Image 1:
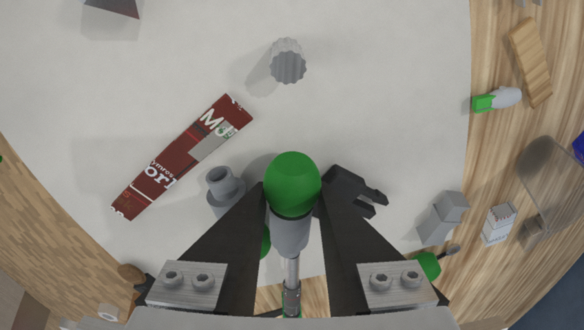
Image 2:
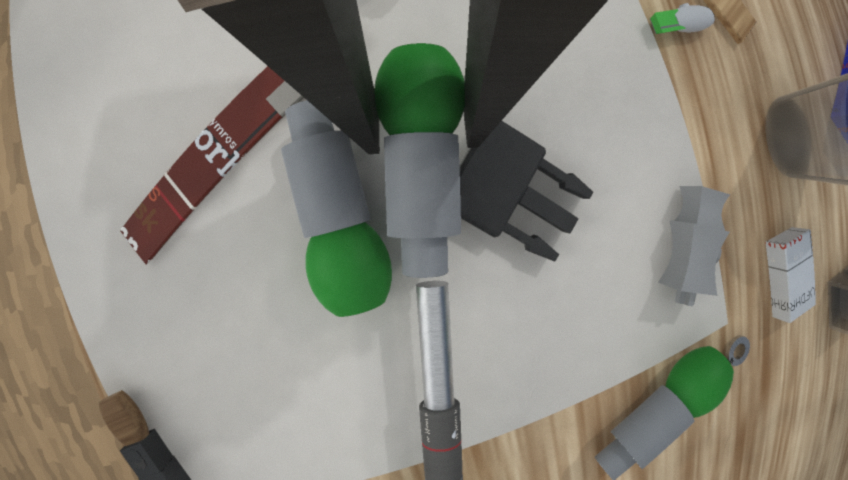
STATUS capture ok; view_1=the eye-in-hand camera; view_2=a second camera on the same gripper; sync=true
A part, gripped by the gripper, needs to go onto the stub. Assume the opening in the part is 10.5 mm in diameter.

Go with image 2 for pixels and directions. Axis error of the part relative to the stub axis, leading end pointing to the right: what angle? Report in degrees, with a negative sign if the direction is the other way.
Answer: -2
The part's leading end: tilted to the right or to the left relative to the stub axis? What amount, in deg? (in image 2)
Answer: 2° left
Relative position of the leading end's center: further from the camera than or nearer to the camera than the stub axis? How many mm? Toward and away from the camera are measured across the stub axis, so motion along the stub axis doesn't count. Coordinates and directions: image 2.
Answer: 0 mm
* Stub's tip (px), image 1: (291, 252)
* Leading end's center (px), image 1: (288, 249)
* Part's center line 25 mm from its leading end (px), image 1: (290, 224)
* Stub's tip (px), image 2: (431, 284)
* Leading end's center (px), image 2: (425, 273)
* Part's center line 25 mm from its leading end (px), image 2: (422, 193)
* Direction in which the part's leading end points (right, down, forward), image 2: [0.03, 0.99, 0.12]
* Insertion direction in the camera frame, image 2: [0.07, 0.99, 0.11]
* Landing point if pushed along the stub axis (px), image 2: (426, 284)
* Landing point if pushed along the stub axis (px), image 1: (289, 252)
